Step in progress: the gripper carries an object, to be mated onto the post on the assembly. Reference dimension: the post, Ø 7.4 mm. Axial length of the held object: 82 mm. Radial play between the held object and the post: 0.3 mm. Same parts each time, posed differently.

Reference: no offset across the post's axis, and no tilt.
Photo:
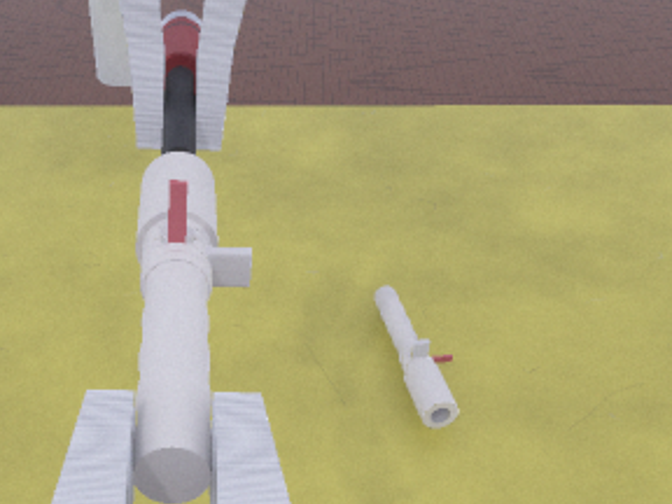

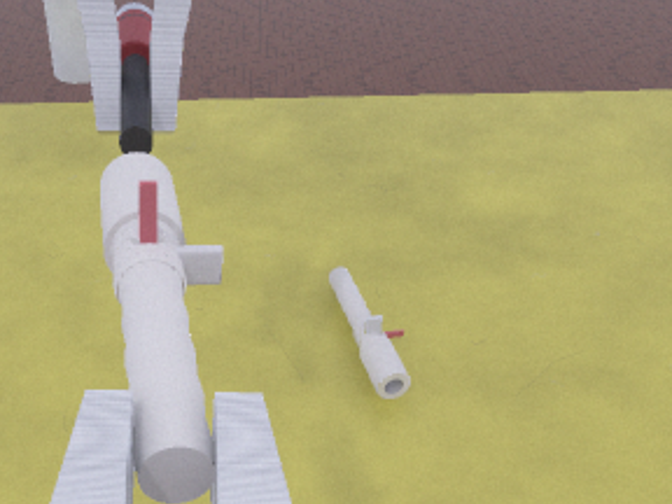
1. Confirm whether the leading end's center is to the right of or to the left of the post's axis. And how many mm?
0 mm
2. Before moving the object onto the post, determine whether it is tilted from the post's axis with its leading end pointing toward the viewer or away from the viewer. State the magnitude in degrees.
0°
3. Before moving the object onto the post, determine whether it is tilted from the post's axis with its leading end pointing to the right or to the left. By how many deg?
left, 3°
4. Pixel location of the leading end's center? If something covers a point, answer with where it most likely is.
(136, 188)
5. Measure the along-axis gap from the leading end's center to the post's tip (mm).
27 mm
